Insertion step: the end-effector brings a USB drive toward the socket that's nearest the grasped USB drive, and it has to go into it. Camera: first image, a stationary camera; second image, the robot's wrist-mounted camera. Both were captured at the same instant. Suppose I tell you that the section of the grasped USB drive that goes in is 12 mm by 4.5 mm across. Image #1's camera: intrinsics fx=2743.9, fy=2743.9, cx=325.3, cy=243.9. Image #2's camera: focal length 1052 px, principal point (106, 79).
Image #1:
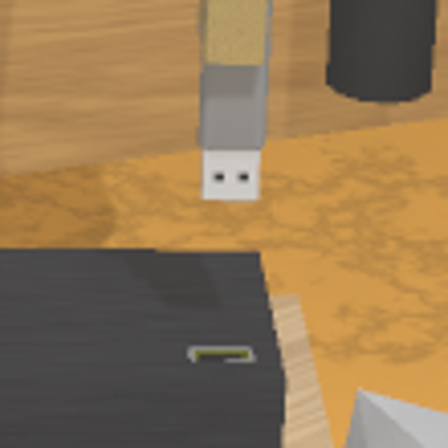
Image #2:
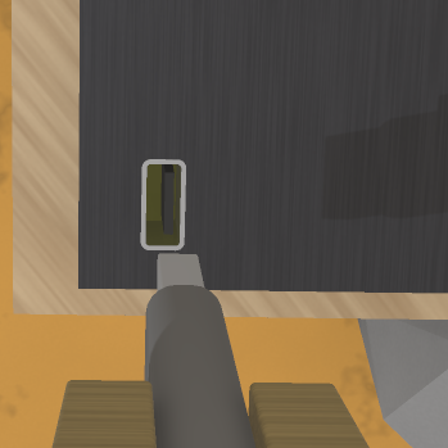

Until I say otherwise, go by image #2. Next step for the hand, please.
It's lined up and straight, so guide it straight in.

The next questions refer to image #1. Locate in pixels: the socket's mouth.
(221, 354)

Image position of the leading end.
(229, 196)

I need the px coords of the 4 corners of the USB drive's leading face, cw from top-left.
(200, 192), (256, 193), (258, 201), (201, 200)

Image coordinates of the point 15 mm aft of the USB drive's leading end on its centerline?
(232, 131)

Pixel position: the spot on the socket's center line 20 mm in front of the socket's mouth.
(225, 272)

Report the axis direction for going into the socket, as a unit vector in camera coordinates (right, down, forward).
[-0.06, 0.91, 0.40]

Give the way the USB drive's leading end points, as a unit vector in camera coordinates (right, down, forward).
[-0.06, 0.91, 0.41]

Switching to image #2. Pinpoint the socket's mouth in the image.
(163, 205)

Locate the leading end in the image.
(176, 303)

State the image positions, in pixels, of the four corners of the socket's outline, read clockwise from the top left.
(146, 163), (181, 164), (179, 246), (145, 245)

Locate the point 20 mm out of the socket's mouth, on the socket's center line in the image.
(170, 251)

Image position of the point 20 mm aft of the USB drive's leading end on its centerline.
(187, 385)

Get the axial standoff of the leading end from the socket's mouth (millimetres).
38 mm

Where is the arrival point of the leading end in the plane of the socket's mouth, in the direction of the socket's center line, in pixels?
(162, 204)

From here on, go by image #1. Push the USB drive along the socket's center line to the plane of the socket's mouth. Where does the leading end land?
(221, 355)
